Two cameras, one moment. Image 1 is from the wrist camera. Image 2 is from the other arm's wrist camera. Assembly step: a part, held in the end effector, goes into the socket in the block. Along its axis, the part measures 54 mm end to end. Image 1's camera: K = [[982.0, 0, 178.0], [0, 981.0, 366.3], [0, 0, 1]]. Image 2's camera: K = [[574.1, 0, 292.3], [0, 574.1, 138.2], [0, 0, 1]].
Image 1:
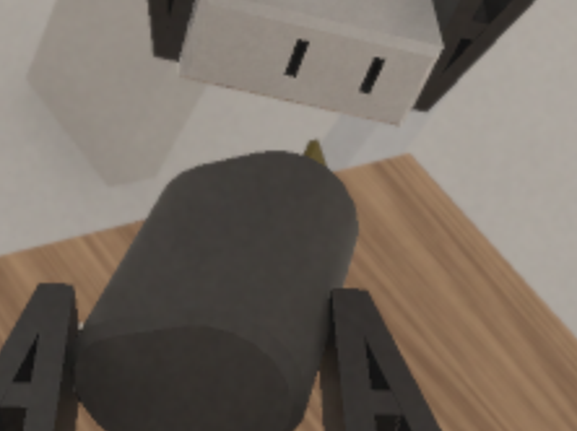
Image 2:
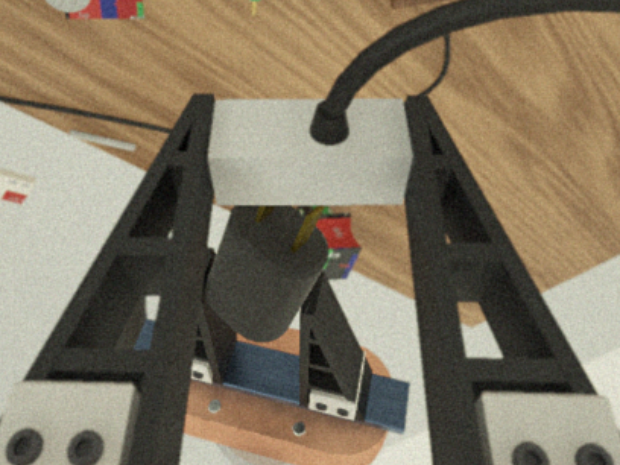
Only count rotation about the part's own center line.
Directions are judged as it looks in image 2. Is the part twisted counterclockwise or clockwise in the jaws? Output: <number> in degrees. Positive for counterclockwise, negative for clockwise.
-22.9
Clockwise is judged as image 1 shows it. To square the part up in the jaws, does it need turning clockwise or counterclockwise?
Clockwise
